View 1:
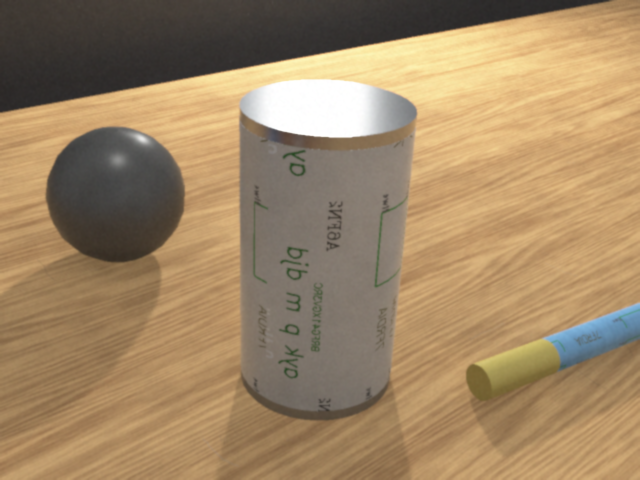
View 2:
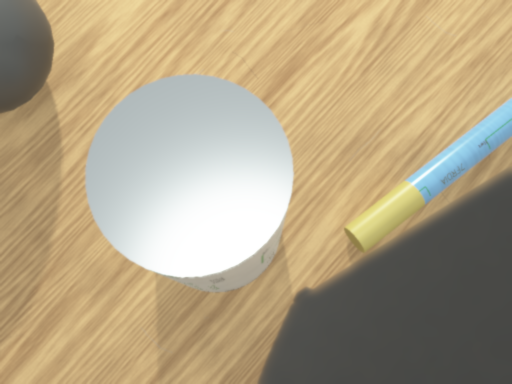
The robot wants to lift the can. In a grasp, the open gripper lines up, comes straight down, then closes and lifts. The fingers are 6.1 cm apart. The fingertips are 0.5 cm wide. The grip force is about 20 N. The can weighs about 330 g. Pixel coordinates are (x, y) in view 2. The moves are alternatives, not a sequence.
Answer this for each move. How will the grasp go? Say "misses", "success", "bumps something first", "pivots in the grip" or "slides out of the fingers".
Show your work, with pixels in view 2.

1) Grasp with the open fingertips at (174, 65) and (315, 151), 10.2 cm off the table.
Way in: clear.
The fingers overlap it by 2.0 cm from their tips.
They meet a corner or a slope.
That's too steep for friction to hold.
Answer: slides out of the fingers

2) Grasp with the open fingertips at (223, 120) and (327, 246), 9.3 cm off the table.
Way in: a finger hits the can at (220, 84).
Answer: bumps something first
